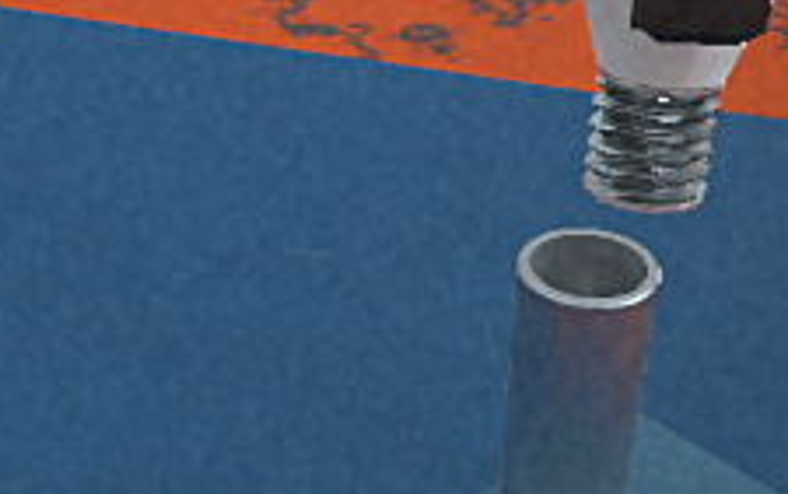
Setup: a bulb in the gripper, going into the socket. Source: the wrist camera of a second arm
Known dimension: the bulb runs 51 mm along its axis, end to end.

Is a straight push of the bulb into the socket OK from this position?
Not yet. Tilt the bulb's back end 9° towards the camera, pivoting on its bottom. Shift the bulb 6.4 mm left and 15.9 mm away from the camera. Then slide it straight in.
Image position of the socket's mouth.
(588, 265)
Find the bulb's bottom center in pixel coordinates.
(642, 193)
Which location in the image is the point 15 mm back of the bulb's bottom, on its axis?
(658, 83)
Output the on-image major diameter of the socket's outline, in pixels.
119 px
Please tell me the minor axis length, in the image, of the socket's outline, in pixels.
63 px
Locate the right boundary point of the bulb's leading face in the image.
(698, 200)
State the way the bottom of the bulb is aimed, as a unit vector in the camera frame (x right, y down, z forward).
[-0.11, 0.85, 0.52]
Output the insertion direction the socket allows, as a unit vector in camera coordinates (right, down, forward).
[-0.08, 0.76, 0.65]
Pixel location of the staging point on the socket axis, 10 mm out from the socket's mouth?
(595, 208)
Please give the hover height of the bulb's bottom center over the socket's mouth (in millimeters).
22.3 mm
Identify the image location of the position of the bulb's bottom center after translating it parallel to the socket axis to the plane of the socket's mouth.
(623, 327)
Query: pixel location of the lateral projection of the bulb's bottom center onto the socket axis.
(604, 134)
